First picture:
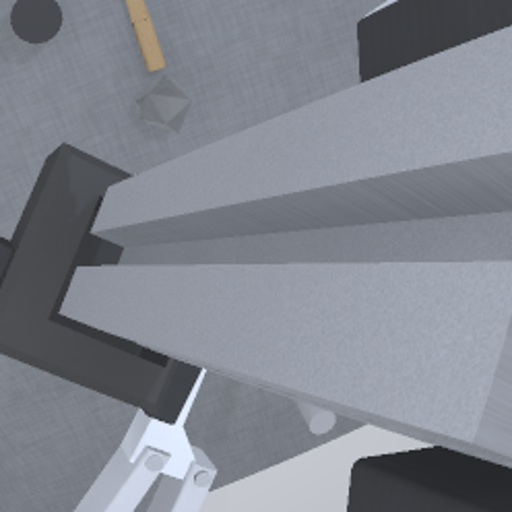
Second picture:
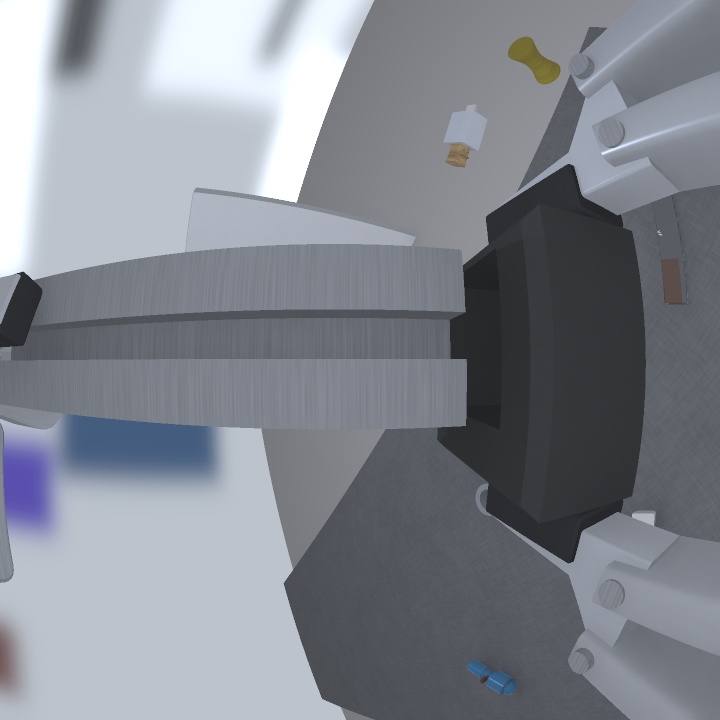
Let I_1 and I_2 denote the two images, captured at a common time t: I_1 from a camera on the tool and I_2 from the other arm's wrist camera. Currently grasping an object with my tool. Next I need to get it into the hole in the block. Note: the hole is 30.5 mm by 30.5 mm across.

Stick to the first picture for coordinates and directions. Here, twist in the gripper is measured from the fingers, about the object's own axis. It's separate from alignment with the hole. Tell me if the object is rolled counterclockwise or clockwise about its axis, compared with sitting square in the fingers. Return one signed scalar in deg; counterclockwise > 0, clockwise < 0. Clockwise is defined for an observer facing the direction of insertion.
-20
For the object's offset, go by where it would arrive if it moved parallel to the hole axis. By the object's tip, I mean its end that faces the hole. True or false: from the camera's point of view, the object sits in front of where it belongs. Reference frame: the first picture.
False
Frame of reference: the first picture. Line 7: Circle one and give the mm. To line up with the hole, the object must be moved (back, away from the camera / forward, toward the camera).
Forward, toward the camera, 0.7 mm
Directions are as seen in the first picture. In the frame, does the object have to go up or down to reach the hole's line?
It has to go down in the frame.
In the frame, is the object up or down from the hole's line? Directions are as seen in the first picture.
It's up from the line in the frame.
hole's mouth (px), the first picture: [133, 283]
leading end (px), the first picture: [144, 274]
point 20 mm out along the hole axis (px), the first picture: [163, 285]
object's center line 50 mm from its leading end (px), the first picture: [247, 278]
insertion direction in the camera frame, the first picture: [-0.26, 0.00, 0.97]
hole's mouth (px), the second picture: [467, 342]
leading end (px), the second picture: [440, 343]
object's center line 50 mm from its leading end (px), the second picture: [204, 343]
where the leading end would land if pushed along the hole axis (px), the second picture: [463, 343]
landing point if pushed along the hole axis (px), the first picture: [136, 274]
